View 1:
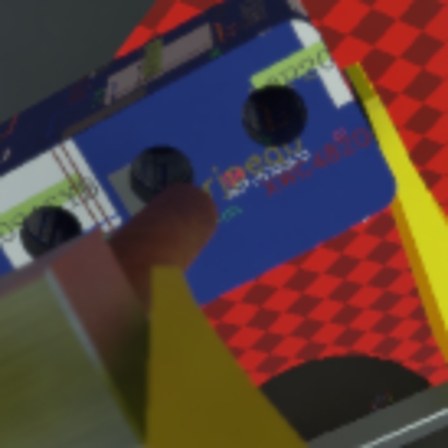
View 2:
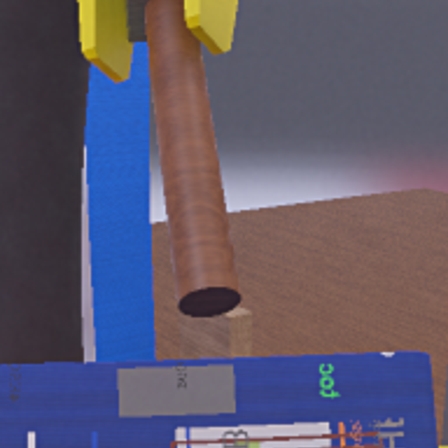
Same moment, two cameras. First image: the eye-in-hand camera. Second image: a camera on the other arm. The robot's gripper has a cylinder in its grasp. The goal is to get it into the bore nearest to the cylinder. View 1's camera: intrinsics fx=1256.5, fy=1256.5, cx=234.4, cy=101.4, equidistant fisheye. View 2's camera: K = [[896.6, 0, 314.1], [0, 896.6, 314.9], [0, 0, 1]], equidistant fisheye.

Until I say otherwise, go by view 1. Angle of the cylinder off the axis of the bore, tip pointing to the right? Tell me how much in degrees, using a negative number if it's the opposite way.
11.0
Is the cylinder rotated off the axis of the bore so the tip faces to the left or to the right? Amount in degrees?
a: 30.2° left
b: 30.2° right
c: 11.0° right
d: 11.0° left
c
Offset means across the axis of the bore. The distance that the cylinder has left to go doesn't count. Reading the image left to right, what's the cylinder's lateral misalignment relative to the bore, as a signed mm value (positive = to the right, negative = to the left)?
+3 mm
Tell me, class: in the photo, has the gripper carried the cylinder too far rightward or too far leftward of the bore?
It has carried it too far rightward.
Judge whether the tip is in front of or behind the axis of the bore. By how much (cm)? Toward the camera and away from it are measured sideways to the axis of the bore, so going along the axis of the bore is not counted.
0.2 cm behind
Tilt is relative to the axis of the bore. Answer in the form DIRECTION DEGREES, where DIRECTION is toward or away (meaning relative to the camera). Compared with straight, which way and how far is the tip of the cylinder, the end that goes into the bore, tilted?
away 9.4
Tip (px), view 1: (184, 216)
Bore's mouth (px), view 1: (161, 176)
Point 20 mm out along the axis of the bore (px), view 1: (161, 220)
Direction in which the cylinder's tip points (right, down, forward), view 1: [0.14, -0.10, 0.99]
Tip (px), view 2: (209, 302)
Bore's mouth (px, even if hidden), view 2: (199, 386)
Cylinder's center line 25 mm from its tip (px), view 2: (191, 175)
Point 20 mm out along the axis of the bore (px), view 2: (195, 265)
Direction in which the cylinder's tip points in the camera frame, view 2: [0.18, 0.88, -0.43]
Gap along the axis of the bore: 1.3 cm
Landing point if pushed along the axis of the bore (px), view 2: (212, 382)
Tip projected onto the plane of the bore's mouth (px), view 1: (183, 188)
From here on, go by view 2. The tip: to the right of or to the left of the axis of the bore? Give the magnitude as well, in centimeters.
0.2 cm right
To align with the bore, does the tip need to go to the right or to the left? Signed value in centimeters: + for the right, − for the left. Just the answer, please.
-0.2
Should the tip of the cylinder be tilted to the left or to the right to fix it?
The tip should be tilted to the left.
